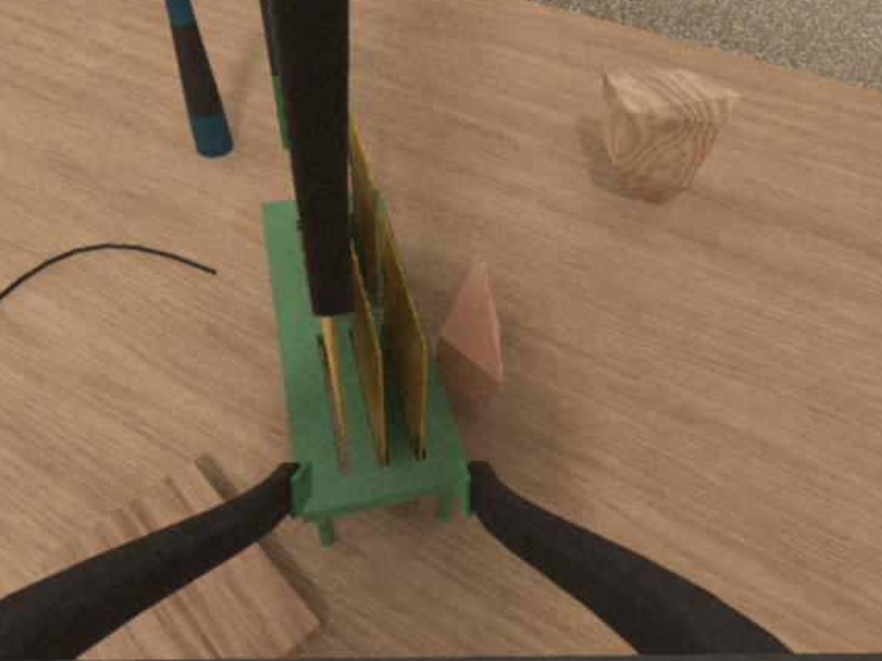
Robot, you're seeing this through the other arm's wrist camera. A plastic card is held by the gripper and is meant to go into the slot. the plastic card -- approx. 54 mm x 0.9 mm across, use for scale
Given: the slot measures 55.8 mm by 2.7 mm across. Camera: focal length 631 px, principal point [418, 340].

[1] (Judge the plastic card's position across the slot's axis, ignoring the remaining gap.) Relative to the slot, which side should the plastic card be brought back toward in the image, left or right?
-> Left
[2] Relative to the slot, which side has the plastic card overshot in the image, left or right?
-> Right
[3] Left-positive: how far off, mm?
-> -1 mm
